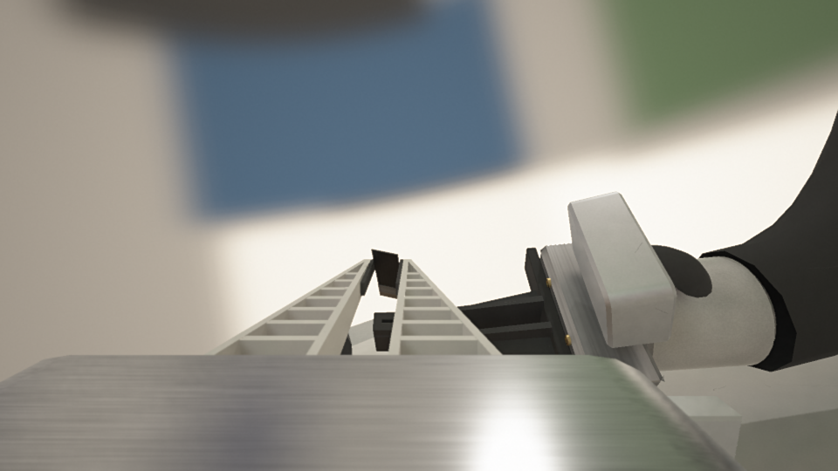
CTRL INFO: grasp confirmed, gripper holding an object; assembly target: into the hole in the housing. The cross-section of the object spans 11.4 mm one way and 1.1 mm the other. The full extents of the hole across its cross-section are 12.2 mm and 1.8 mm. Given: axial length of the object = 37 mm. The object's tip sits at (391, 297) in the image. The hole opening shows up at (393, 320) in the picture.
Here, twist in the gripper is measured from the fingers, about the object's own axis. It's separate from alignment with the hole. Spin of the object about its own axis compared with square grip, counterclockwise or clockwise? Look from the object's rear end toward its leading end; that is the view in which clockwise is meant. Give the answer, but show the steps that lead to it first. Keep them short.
Across its leading end, its midline runs from (380, 294) to (402, 299)
Square in the fingers, that would run from (379, 297) to (403, 296)
So it's rolled about 15° clockwise
So: clockwise

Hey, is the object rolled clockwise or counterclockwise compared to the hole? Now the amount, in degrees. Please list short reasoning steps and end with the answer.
Across its leading end, its midline runs from (380, 294) to (402, 299)
Matched to the hole, that would run from (379, 297) to (403, 296)
So it's rolled about 16° clockwise
So: 16 deg clockwise

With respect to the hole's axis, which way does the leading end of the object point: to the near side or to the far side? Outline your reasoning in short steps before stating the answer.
Leading end at (391, 297)
30 mm back along its center line: (386, 261)
If it were straight, that would be at (387, 255)
The difference has a component of 5.5 px to the near side
At about 1.77 px/mm, that's 5.5 / 1.77 = 3.1 mm
Its rear end leans asin(3.1 / 30) = 6° that way, so its leading end points to the far side
So: far side

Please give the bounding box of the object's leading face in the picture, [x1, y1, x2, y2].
[379, 293, 403, 300]

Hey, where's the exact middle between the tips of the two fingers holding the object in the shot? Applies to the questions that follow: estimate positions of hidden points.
(387, 264)

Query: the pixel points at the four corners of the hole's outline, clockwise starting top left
(381, 319), (405, 319), (405, 322), (381, 322)

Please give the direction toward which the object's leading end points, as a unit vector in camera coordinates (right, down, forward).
[0.03, 0.63, 0.78]

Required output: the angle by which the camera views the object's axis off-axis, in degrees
30

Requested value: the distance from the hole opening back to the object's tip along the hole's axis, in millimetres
21.3

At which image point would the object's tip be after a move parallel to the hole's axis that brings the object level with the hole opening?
(393, 321)
